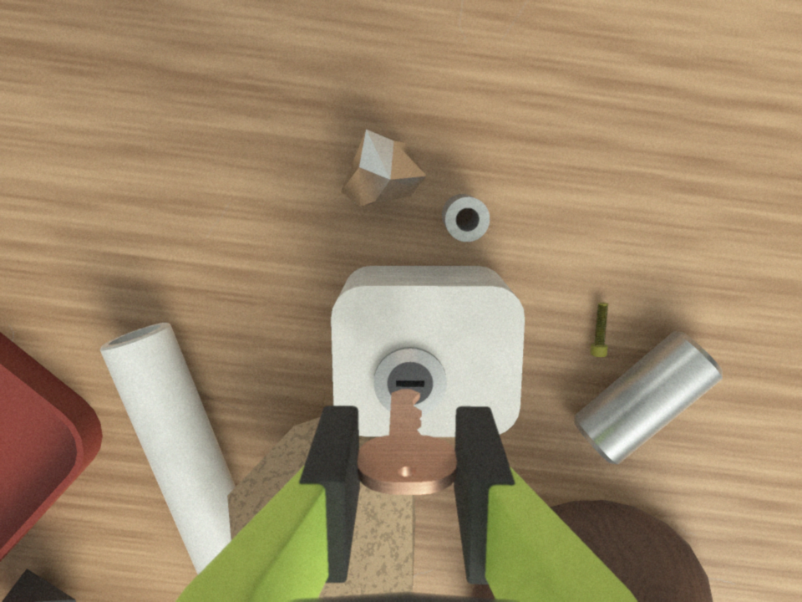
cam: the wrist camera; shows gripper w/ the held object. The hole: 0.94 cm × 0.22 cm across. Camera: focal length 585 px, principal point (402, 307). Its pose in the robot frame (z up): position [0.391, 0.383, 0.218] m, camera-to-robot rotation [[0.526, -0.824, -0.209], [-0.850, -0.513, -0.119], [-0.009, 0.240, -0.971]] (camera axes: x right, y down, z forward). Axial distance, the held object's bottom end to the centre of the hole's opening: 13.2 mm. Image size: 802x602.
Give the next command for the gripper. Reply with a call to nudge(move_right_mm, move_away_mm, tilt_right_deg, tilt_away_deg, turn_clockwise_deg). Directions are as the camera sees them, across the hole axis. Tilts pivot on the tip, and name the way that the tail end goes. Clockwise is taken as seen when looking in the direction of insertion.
nudge(1.2, 2.4, 0, 0, 0)
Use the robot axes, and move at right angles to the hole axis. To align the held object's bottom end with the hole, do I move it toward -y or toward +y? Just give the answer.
-y
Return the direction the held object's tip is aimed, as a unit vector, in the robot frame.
[0.00, 0.00, -1.00]
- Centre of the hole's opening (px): (410, 383)
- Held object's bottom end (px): (406, 392)
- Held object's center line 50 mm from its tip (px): (407, 478)
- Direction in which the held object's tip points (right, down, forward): [0.00, -0.24, 0.97]
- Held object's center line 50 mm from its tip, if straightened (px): (406, 478)
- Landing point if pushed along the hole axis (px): (406, 376)
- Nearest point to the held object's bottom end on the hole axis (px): (410, 399)
